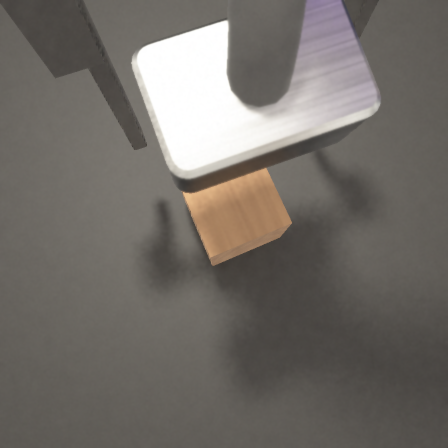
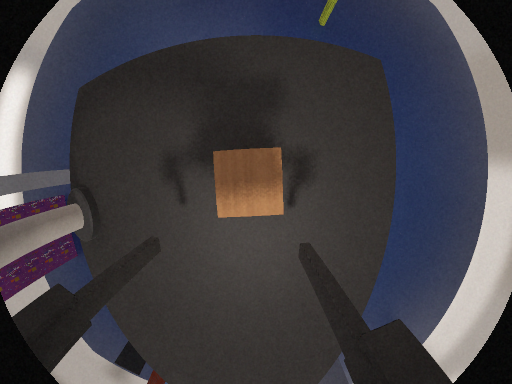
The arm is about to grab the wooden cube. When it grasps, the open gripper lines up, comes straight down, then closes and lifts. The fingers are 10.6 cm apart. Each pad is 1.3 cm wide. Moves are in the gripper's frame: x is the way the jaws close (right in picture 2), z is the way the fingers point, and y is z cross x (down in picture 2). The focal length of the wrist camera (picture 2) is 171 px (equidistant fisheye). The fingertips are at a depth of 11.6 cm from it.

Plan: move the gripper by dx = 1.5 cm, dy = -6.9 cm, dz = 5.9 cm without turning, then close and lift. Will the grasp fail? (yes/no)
no

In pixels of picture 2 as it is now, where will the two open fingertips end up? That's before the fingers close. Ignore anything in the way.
(197, 157) and (301, 158)

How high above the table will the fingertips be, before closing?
1.3 cm
